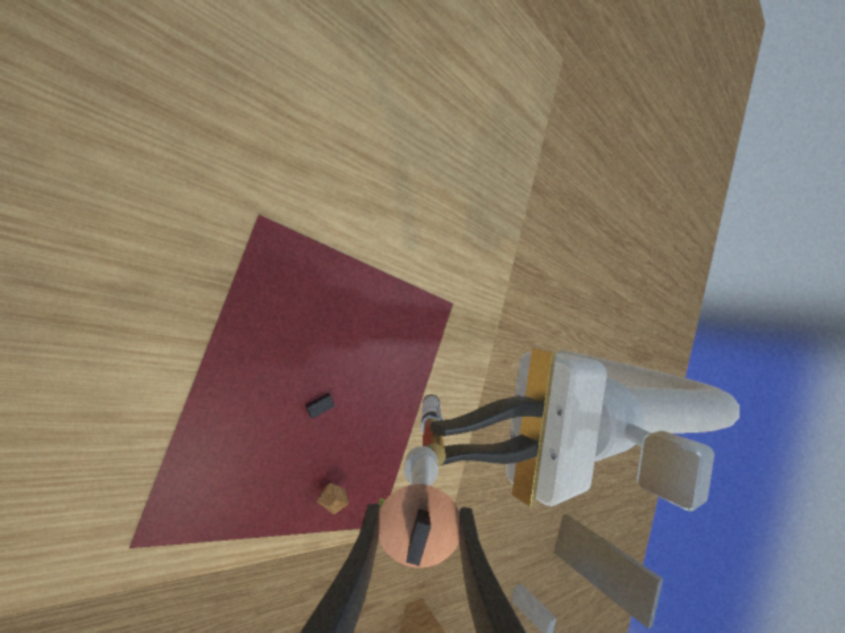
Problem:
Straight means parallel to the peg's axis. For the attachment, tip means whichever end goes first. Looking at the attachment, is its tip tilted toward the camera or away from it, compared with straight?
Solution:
toward
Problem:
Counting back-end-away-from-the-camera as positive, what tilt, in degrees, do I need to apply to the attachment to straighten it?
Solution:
-5 degrees
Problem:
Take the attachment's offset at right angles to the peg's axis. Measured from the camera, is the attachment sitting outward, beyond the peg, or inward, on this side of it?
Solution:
Outward
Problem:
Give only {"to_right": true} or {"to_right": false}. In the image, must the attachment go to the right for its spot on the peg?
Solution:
{"to_right": true}
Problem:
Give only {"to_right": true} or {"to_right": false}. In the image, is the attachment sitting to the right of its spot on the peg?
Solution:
{"to_right": false}
